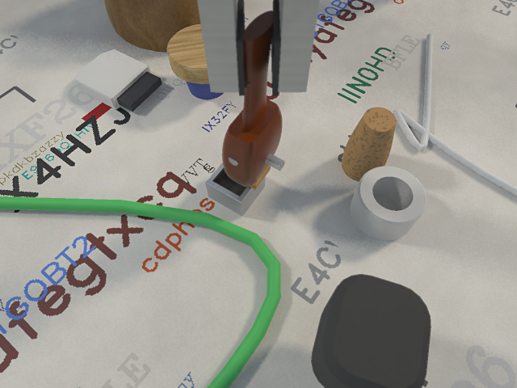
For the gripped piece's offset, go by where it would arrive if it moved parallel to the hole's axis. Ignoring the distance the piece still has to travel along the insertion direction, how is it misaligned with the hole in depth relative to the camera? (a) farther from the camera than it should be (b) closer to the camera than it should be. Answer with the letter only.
b

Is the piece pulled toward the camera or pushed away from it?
pulled

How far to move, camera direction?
3.1 mm away from the camera.

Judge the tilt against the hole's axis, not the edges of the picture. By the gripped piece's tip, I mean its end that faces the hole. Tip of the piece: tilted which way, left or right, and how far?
3.0° to the left

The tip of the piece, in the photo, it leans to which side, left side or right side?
left

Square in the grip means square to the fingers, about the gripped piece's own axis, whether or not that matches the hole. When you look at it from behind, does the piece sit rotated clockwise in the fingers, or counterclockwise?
clockwise

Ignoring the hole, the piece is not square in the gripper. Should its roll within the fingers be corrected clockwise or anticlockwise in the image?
Anticlockwise

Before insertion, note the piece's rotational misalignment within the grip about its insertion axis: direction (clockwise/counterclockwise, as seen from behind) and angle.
Clockwise, 31.1°

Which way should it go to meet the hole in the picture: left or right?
Left
